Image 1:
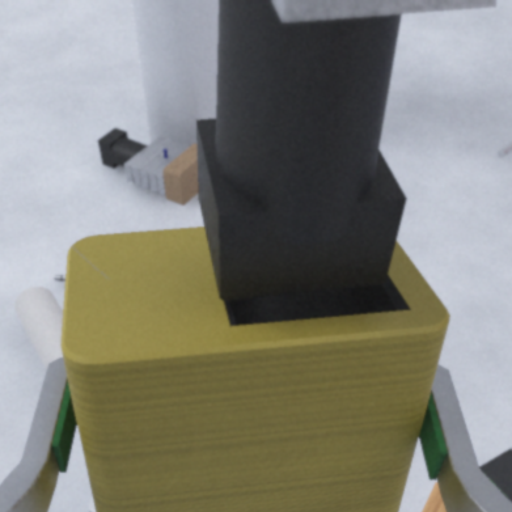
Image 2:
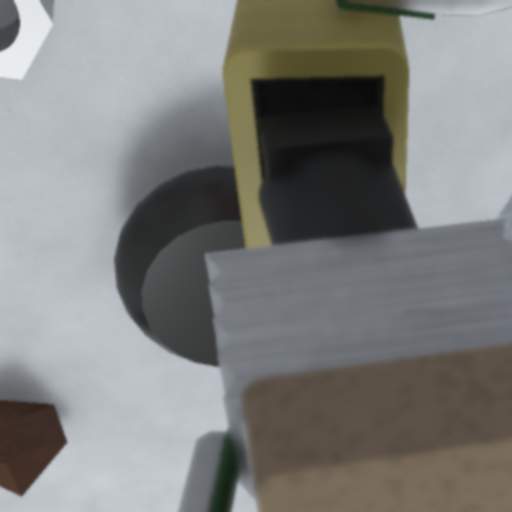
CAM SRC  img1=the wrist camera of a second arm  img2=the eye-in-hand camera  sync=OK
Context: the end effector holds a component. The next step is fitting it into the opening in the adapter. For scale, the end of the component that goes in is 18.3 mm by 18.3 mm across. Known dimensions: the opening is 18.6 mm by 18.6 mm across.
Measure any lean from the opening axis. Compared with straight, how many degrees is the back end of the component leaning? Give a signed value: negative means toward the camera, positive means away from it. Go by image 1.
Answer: -9°
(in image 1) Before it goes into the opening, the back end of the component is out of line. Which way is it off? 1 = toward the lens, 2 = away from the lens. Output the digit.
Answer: 1
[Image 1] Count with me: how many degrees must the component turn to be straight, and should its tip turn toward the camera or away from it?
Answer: 9 degrees, toward the camera.
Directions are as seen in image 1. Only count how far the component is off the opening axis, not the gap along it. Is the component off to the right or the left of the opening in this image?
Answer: The left
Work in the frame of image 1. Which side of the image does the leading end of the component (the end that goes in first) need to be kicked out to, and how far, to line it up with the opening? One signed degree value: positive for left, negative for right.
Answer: -2°
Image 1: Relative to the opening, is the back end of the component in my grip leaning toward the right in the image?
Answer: Yes
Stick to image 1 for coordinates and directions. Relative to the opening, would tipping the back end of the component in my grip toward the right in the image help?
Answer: No
